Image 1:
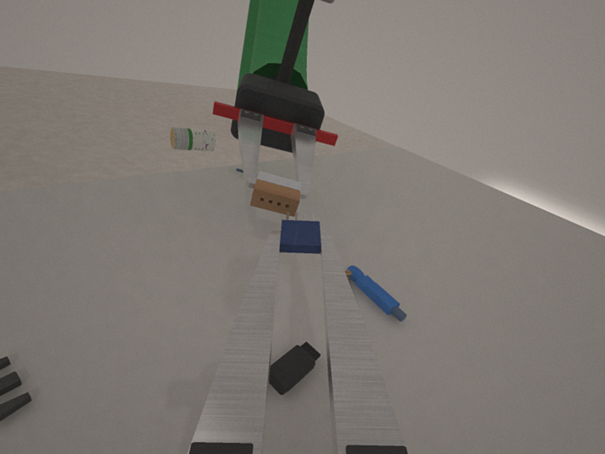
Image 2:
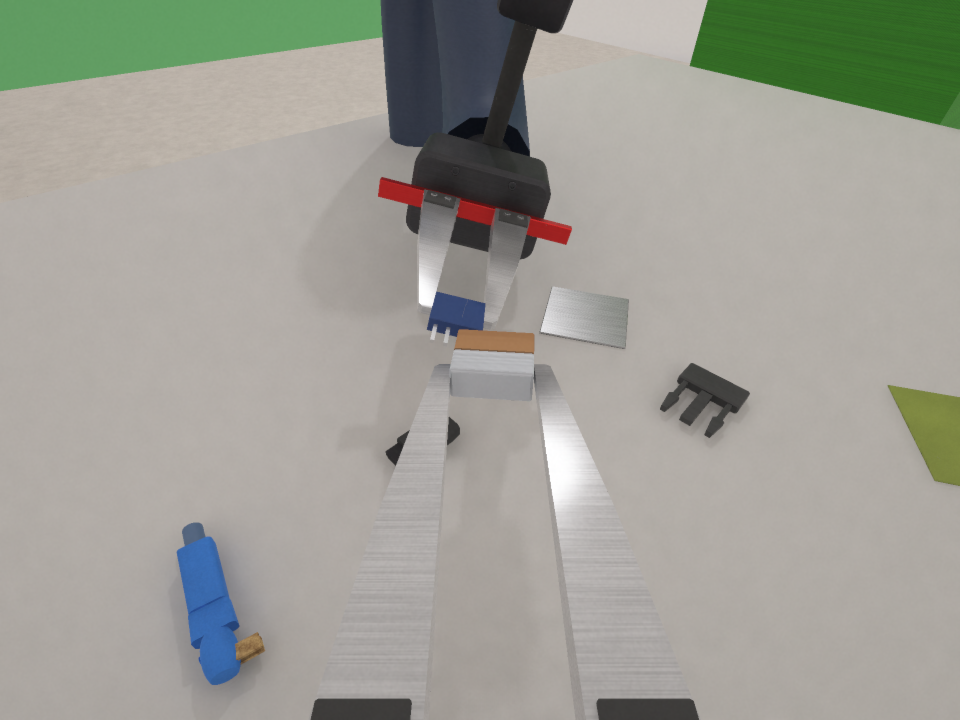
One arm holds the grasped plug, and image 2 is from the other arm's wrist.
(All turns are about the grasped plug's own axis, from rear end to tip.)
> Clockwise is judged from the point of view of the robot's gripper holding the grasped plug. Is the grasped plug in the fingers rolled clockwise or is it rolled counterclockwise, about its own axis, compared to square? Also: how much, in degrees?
0°
